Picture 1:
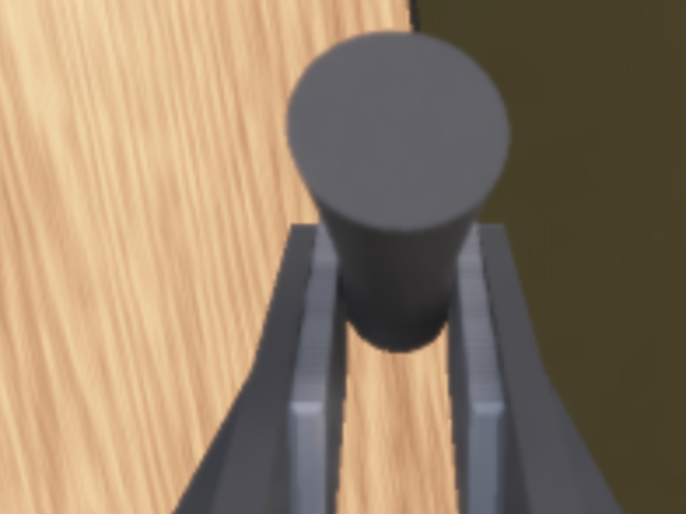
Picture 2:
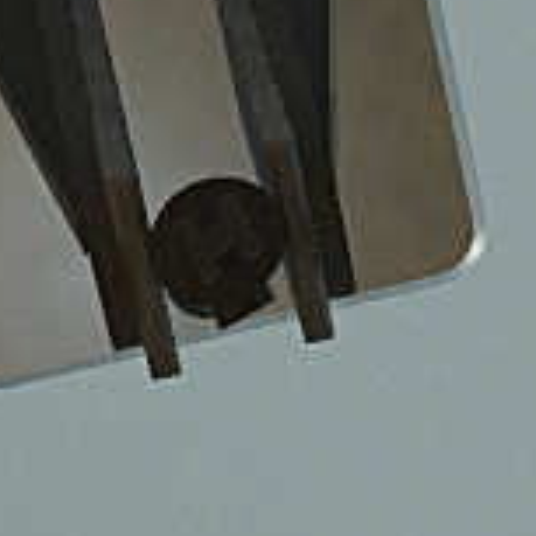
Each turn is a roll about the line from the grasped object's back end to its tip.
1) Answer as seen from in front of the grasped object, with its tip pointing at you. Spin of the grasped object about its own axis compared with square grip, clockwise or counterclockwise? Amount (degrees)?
Counterclockwise, 16°

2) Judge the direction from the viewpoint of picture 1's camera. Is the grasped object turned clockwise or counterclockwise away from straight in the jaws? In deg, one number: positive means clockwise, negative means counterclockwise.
16

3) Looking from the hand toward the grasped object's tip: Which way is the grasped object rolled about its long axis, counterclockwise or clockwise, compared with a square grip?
Clockwise
